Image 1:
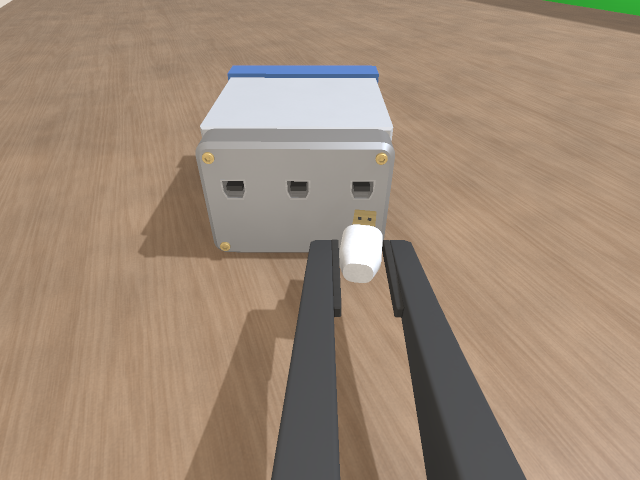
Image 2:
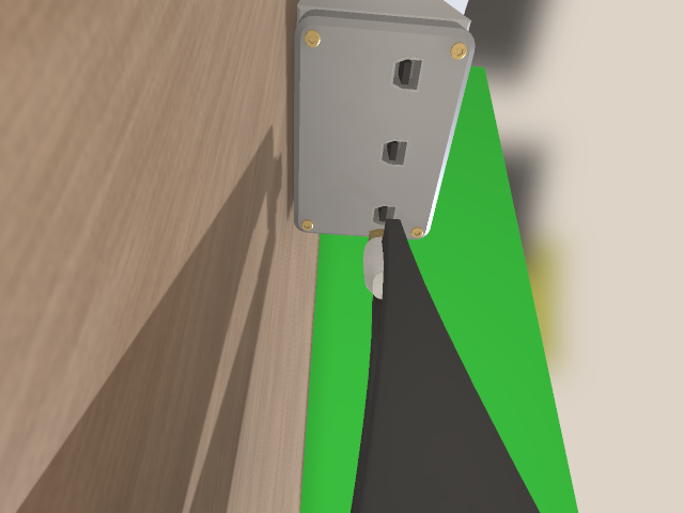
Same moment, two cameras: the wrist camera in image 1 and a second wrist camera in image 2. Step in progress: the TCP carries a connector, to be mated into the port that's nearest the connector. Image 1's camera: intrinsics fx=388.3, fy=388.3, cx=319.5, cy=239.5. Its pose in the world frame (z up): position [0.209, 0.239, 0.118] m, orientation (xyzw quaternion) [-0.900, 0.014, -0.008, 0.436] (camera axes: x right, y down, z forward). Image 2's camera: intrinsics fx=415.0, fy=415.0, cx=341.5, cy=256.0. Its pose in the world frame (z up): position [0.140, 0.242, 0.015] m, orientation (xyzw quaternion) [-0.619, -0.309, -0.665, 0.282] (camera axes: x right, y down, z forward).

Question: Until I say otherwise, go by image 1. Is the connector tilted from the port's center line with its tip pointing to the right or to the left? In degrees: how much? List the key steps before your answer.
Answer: Tip at x=365, y=218
30 mm back along its center line: x=358, y=272
If it were straight, that would be at x=373, y=272
The difference has a component of 14.8 px to the left
At about 3.19 px/mm, that's 14.8 / 3.19 = 4.6 mm
Its back end leans asin(4.6 / 30) = 9° that way, so its tip points to the right
Answer: 9° right
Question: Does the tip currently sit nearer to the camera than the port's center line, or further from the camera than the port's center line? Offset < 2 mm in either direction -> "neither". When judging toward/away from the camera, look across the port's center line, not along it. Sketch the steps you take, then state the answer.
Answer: Image 1: tip at x=365, y=218, port at x=362, y=190
Image 2: tip at x=378, y=238, port at x=383, y=215
Let g be the gap along the axis, d the offset away from image 1's camera, and s the offset to the right in image 1
s ≈ -0.6 mm
In image 1 it looks 10.5 mm out along the axis: 0.52 g + 0.85 d = 10.5
In image 2 it looks -2.9 mm across the axis (right is positive): -1.0 d - 0.05 s = -2.9
Solving: g = 15.4 mm, d = 2.9 mm
Answer: further
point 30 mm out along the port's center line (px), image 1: x=369, y=235
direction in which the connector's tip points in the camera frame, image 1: [0.16, -0.62, 0.77]
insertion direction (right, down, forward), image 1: [0.01, -0.62, 0.78]
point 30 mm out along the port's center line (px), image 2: x=390, y=265
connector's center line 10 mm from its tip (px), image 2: x=380, y=252
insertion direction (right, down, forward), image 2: [0.01, -0.62, 0.78]
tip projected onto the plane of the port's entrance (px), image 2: x=376, y=215
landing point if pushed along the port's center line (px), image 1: x=361, y=196
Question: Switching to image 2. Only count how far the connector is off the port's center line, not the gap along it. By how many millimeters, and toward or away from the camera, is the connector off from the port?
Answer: 0.7 mm toward the camera.
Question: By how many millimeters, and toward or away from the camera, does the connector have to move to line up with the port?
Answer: 0.7 mm away from the camera.
